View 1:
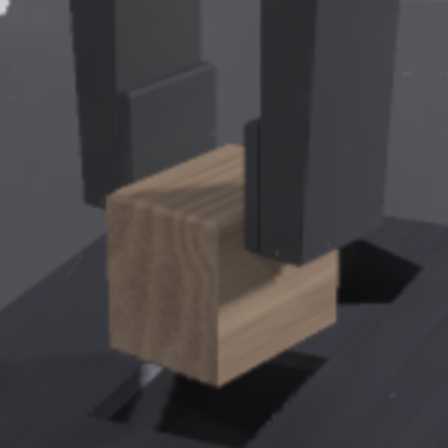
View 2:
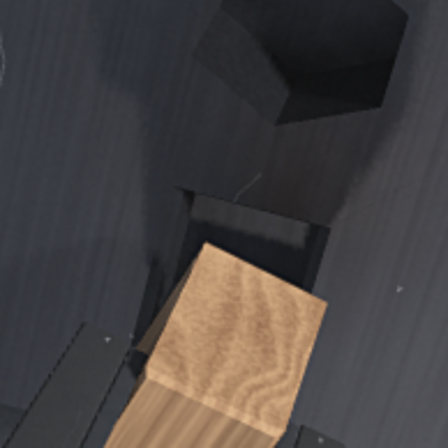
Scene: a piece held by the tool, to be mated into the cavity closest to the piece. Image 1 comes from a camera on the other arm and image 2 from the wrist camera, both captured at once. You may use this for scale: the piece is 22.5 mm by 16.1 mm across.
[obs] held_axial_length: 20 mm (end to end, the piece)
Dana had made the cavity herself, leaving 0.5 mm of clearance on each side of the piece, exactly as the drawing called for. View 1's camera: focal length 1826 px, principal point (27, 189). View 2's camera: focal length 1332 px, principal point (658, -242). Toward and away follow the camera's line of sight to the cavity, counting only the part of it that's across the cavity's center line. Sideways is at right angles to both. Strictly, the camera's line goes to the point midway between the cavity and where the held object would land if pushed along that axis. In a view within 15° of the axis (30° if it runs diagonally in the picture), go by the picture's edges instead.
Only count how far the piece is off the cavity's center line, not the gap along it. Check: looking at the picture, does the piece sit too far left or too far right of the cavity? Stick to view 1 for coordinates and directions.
Too far right
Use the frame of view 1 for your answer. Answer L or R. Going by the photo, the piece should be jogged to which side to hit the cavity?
L
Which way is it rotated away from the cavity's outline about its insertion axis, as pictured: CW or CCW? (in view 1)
CW
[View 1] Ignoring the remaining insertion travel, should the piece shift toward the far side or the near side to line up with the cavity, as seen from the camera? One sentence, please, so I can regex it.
It should shift toward the far side.
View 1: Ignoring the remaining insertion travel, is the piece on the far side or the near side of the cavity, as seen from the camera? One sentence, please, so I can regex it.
It is on the near side.
